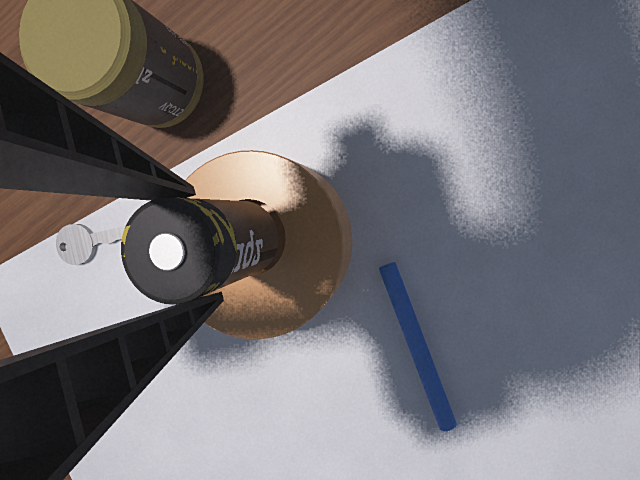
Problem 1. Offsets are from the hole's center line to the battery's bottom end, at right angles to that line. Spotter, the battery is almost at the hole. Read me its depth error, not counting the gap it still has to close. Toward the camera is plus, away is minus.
+1 mm
